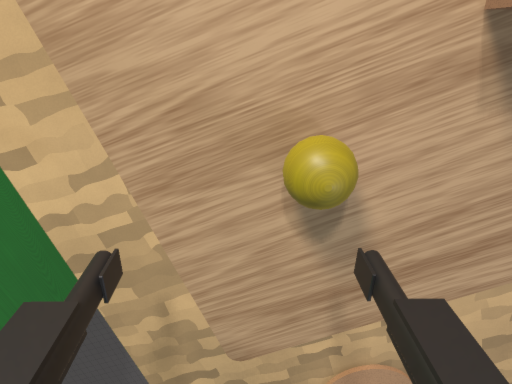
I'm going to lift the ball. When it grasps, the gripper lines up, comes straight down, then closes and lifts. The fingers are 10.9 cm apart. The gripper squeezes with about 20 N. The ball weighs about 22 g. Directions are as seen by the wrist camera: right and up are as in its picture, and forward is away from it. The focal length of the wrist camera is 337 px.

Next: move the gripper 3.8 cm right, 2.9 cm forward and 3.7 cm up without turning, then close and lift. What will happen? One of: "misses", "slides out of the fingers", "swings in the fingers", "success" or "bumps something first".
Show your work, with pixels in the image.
Open fingertips: (211, 181) and (407, 183)
Their height above the table: 2.4 cm
Way in: clear.
The fingers overlap it by 1.7 cm from their tips.
Width at the pads: 3.9 cm
Once gripped, the pads press on it about 10° from head-on.
Weight: about 22 g
Center of mass: (319, 172), 0.4 cm horizontally from the middle of where it's gripped
The pads can hold that.
Answer: success

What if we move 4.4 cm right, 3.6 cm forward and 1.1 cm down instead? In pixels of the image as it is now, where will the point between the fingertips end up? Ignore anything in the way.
(319, 266)

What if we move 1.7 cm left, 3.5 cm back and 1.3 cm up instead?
(187, 244)
